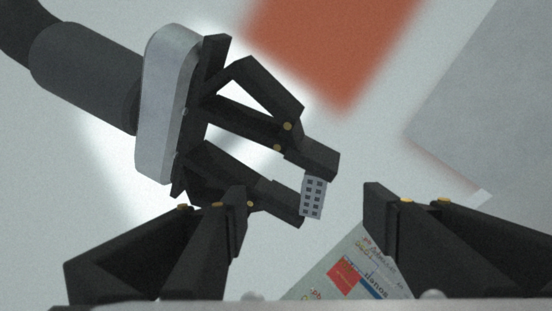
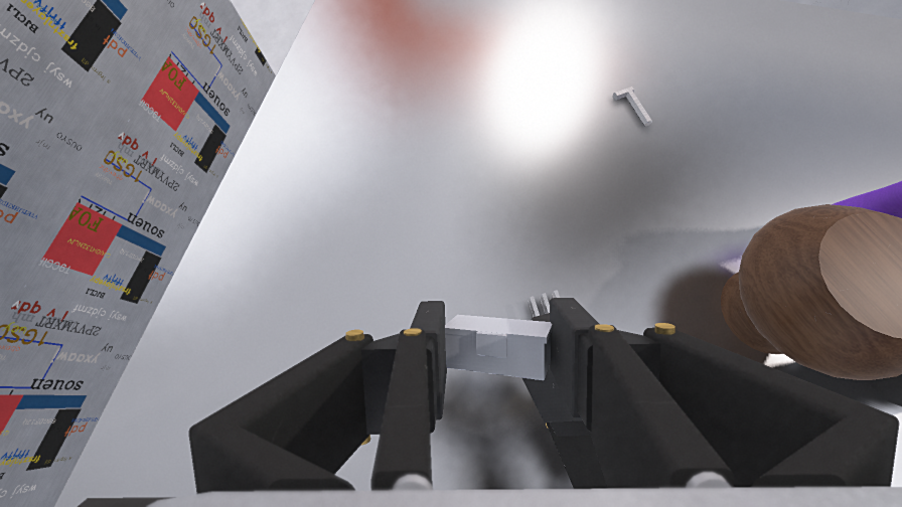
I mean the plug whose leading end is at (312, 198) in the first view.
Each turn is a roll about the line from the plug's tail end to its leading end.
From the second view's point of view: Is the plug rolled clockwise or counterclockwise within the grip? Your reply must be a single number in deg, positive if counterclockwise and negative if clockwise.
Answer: -19

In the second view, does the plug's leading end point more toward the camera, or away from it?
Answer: away

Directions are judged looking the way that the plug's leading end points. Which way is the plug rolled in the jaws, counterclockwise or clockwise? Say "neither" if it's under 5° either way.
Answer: clockwise

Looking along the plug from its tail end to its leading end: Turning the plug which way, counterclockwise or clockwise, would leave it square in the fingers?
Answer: counterclockwise

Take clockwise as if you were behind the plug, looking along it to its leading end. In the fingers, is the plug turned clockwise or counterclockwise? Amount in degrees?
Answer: clockwise, 19°

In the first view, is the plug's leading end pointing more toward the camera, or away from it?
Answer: toward
